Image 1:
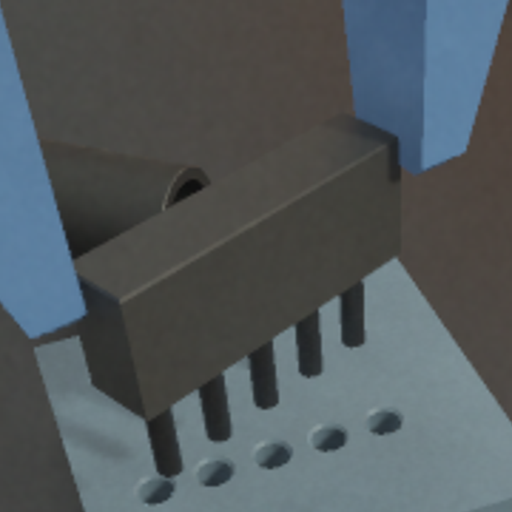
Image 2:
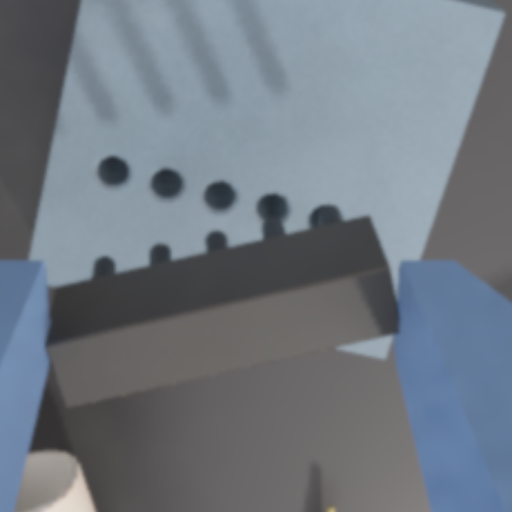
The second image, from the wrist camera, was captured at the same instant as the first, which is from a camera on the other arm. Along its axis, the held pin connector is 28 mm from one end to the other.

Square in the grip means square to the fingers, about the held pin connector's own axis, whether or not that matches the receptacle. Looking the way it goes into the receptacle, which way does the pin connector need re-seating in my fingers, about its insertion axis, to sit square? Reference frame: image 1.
Clockwise
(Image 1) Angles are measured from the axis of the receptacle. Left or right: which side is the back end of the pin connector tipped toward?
Right
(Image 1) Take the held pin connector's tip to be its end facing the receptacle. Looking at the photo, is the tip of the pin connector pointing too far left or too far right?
It's pointing too far left.
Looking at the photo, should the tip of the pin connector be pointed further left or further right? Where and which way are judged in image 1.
It should be pointed further right.
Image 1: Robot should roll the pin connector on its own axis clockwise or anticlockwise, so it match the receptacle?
clockwise
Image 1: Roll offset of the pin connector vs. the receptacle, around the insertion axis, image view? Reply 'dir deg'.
ccw 27.2
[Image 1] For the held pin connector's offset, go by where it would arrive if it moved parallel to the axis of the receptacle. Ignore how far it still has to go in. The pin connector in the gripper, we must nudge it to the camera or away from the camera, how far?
Away from the camera, 2.1 mm.
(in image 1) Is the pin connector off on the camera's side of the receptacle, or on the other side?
the camera's side
